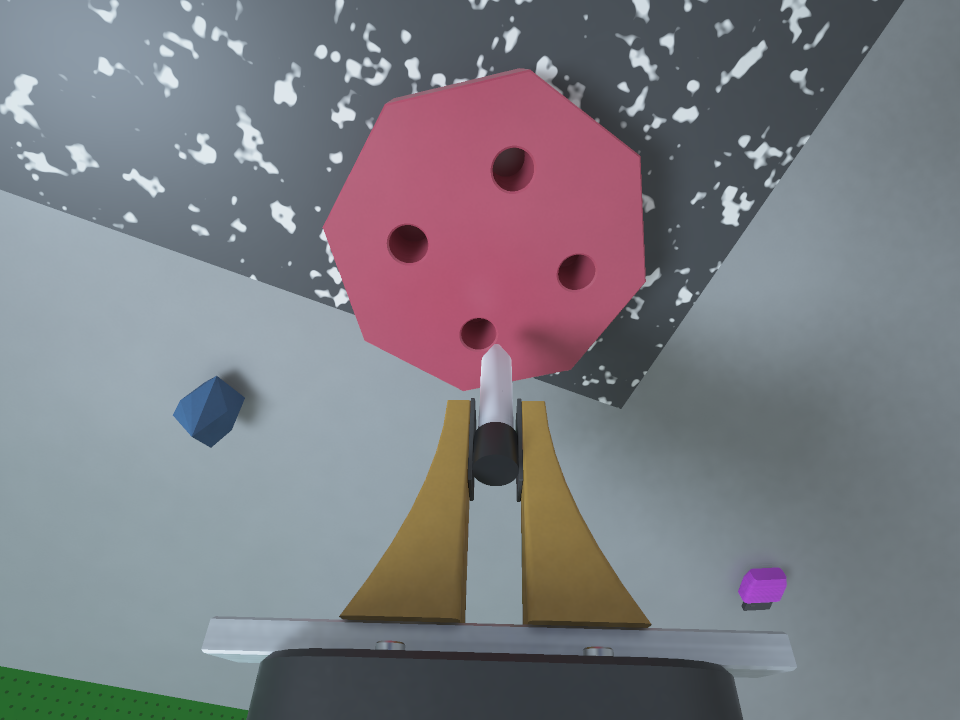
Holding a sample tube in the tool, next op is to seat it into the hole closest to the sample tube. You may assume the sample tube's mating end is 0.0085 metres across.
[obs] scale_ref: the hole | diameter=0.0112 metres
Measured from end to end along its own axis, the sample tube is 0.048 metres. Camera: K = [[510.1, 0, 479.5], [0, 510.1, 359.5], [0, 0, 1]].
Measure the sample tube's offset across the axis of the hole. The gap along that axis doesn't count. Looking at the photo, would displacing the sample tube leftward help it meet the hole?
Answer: Yes

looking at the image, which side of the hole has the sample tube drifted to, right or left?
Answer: right

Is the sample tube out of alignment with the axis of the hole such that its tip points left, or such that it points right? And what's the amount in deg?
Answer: 5° right

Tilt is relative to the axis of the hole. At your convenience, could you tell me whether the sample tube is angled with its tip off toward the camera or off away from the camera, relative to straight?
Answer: Toward

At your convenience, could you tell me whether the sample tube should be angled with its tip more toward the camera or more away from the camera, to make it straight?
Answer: Away

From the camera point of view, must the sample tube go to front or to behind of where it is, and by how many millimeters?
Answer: To behind, 1 mm

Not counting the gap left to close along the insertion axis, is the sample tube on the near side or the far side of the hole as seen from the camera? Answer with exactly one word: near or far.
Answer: near
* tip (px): [496, 346]
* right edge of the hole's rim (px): [496, 332]
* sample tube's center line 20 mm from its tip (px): [496, 389]
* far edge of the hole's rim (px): [480, 350]
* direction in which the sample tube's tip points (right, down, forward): [0.03, -0.59, 0.81]
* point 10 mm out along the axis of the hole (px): [480, 350]
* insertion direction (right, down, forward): [-0.05, -0.51, 0.86]

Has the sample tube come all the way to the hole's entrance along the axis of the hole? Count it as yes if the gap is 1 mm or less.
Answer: no
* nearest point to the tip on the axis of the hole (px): [480, 353]
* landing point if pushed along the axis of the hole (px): [493, 328]
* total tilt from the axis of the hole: 7°
